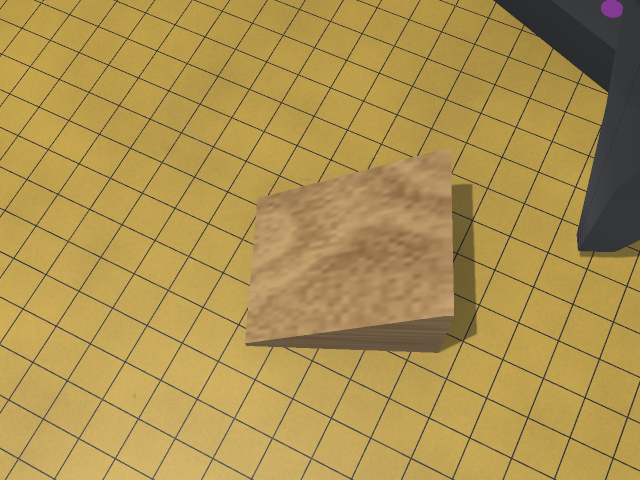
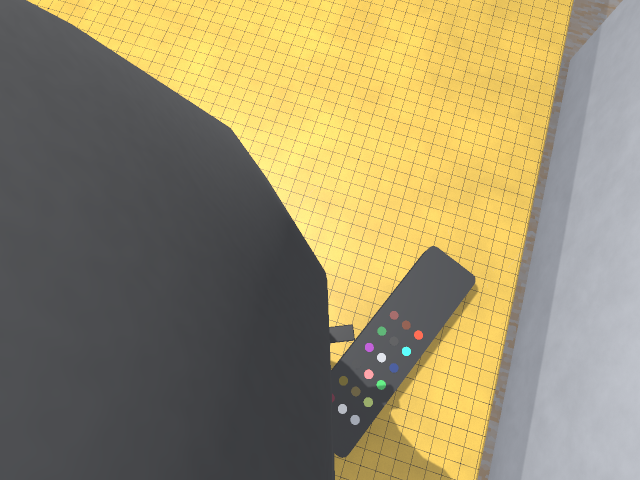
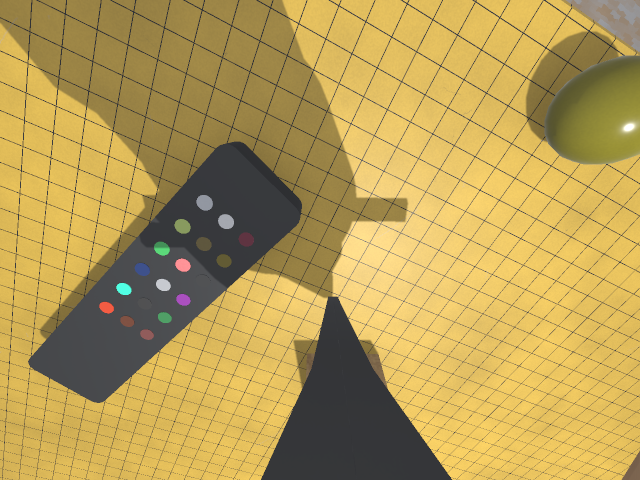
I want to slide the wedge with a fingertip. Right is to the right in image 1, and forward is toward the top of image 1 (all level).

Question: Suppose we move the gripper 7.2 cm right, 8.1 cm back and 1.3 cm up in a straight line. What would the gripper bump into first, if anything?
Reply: Nothing
